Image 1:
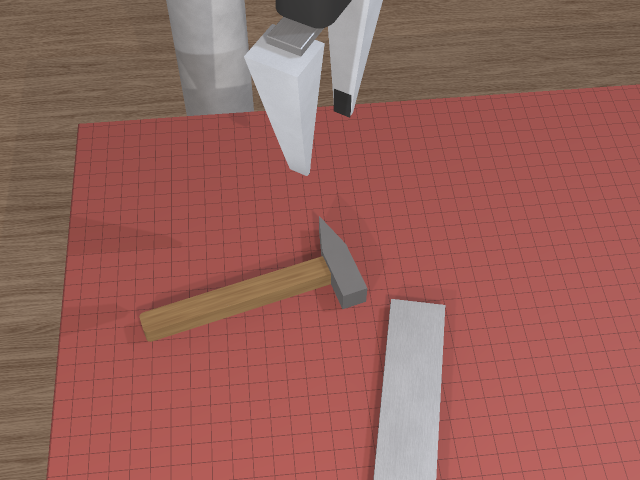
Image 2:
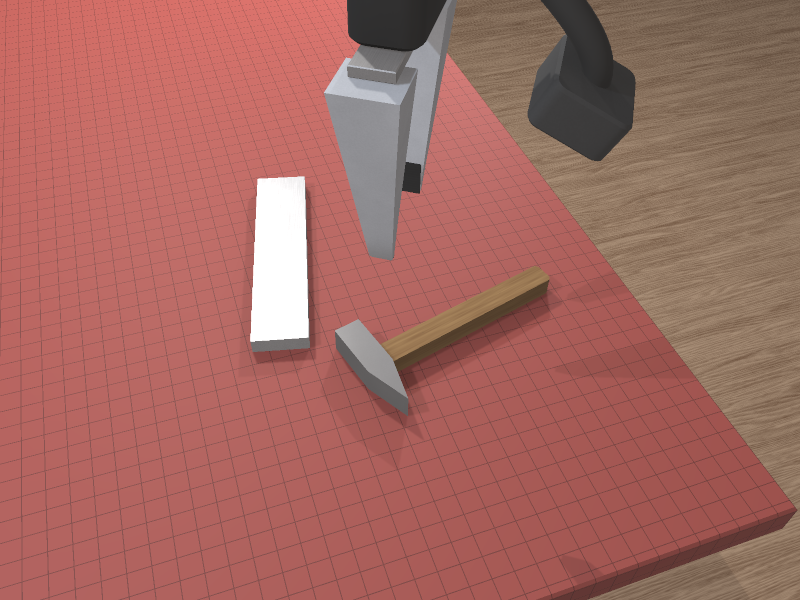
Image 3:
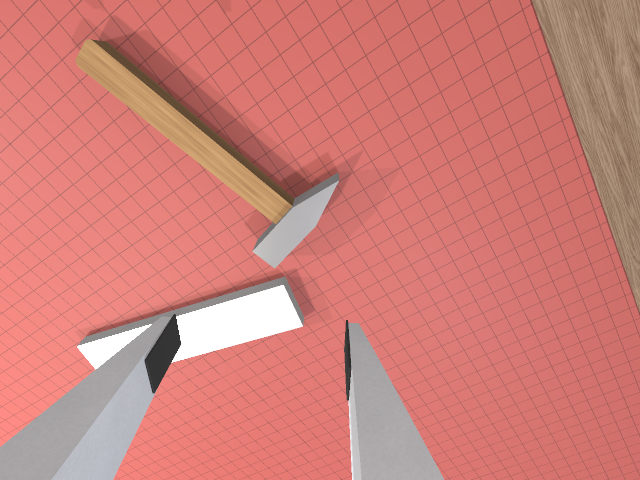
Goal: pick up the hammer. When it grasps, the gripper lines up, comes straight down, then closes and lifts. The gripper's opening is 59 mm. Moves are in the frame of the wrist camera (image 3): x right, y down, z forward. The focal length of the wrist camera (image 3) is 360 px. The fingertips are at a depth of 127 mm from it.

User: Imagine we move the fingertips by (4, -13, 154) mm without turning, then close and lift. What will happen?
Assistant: A finger catches its edge, and pushes it aside.
